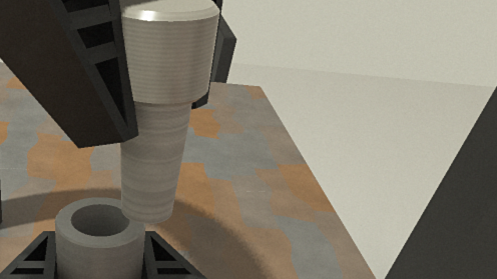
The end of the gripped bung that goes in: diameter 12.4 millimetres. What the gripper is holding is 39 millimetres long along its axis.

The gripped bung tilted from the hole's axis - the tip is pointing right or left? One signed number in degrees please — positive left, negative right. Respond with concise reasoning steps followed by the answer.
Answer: Tip at [146, 210]
30 mm back along its center line: [159, 58]
If it were straight, that would be at [159, 58]
The difference has a component of 0.0 px left
At about 5.99 px/mm, that's 0.0 / 5.99 = 0.0 mm
Its rear end leans asin(0.0 / 30) = 0° that way
So: 0

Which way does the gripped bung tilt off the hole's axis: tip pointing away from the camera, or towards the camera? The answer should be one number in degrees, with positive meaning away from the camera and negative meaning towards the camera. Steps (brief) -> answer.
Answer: Tip at [146, 210]
30 mm back along its center line: [159, 58]
If it were straight, that would be at [159, 58]
The difference has a component of 0.0 px towards the camera
At about 1.73 px/mm, that's 0.0 / 1.73 = 0.0 mm
Its rear end leans asin(0.0 / 30) = 0° that way
So: 0

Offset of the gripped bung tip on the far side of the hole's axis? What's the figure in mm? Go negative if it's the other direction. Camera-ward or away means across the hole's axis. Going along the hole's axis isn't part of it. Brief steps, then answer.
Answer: Tip at [146, 210], hole at [100, 219]
Gap along the axis ≈ 5.2 mm
Pushed straight in, it lands at [144, 231]
Its miss has a component of 9.4 px towards the camera
Scale that way ≈ 2.58 px/mm
Offset = 9.4 / 2.58 = 3.6 mm
So: -3.6

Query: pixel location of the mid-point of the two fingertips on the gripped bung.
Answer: [144, 125]

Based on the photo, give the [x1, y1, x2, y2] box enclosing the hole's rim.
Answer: [70, 204, 129, 236]

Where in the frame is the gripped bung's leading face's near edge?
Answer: [147, 223]
